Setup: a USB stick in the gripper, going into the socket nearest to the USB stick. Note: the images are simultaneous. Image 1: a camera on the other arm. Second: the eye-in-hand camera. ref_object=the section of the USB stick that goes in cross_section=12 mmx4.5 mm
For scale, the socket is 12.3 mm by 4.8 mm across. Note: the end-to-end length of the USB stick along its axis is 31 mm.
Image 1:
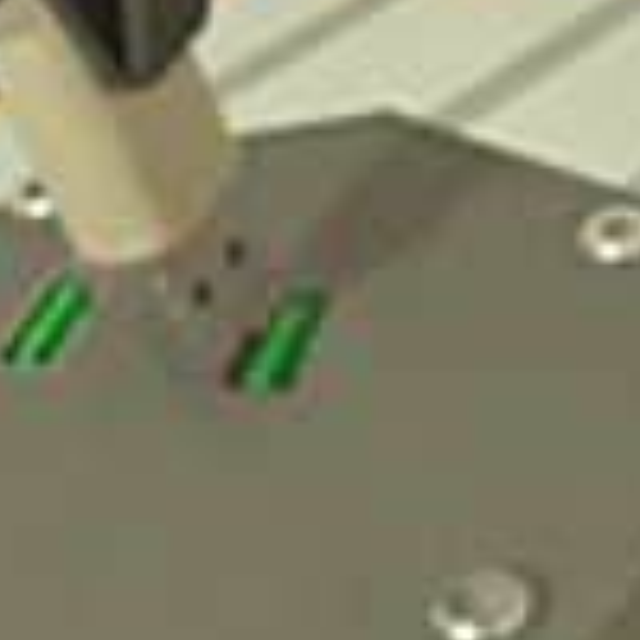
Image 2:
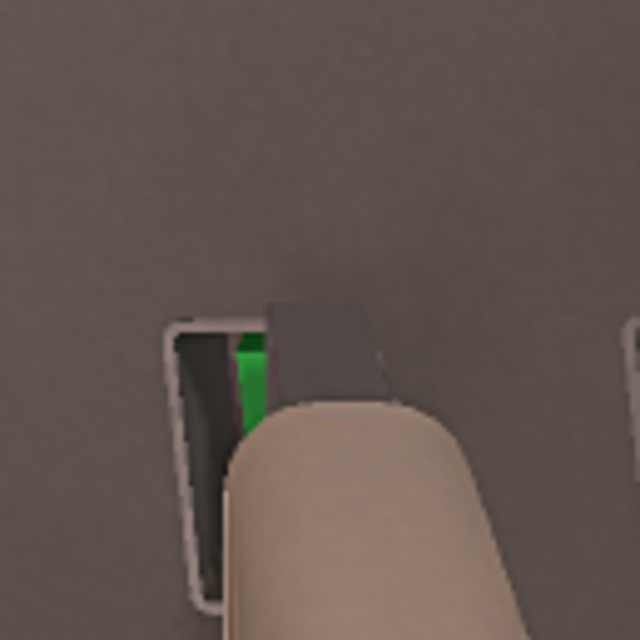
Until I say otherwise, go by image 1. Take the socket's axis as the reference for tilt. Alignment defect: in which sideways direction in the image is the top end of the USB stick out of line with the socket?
Left
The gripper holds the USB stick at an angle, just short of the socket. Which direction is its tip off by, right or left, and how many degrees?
Right, 10 degrees
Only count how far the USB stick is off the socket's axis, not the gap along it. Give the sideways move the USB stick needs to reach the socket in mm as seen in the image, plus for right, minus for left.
+4.6 mm
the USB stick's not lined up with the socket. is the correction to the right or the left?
to the right
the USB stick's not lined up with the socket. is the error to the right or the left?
to the left
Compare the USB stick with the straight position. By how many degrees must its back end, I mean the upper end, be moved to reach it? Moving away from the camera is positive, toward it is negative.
-6°
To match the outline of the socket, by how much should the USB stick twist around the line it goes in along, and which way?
Anticlockwise, 6°.
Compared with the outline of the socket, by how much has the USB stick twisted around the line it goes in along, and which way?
Clockwise, 6°.
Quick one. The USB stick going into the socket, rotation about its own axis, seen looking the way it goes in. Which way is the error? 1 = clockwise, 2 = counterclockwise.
1
